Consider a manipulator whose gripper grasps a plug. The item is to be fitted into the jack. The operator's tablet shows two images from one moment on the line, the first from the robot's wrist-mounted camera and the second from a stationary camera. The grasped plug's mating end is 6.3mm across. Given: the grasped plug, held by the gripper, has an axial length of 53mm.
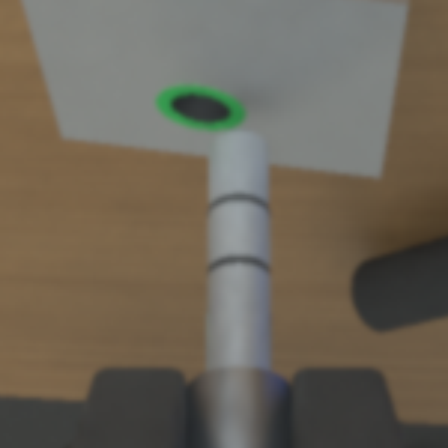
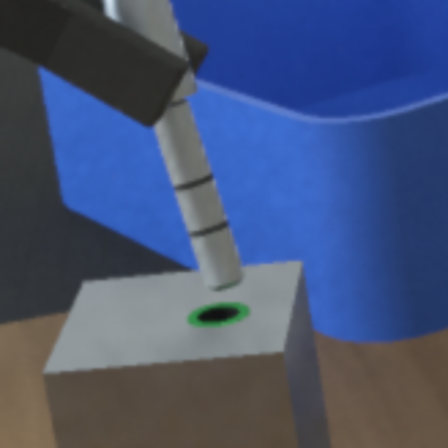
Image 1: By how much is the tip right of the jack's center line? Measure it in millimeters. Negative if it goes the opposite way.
4.6
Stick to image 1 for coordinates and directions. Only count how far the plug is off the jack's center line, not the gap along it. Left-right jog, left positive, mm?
4.6 mm
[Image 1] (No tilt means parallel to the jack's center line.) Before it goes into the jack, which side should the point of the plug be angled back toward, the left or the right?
It should be angled back toward the right.
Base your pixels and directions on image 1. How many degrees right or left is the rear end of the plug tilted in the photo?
7.4° right.
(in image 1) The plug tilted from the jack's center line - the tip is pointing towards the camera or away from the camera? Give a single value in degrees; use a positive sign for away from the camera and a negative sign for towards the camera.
11.3
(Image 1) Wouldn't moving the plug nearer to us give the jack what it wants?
Yes
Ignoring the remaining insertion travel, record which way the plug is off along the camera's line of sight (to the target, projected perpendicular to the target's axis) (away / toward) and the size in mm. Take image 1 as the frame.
Away, 0.8 mm
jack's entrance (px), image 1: (200, 108)
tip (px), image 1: (238, 141)
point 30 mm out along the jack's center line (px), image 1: (152, 373)
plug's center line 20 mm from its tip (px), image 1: (238, 301)
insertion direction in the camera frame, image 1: [0.15, -0.91, 0.39]
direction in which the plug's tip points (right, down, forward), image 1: [0.00, -0.83, 0.55]
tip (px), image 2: (227, 286)
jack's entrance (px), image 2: (218, 314)
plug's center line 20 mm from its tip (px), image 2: (187, 163)
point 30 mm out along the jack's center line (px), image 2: (187, 127)
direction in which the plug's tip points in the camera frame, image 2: [0.31, 0.95, 0.04]
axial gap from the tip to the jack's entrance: 2.7 mm
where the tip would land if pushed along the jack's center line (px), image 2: (230, 302)
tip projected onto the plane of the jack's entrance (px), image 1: (242, 119)
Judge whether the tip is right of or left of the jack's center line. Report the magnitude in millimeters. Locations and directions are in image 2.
right, 2.1 mm
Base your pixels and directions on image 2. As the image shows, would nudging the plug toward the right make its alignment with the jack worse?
Yes
